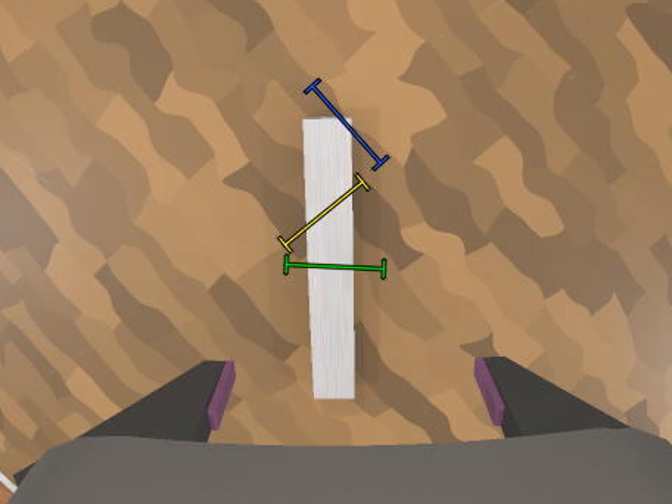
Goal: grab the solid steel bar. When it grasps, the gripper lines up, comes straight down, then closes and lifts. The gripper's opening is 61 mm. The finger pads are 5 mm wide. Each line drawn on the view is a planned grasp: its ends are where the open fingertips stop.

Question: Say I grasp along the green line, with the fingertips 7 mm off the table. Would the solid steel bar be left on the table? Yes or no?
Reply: No
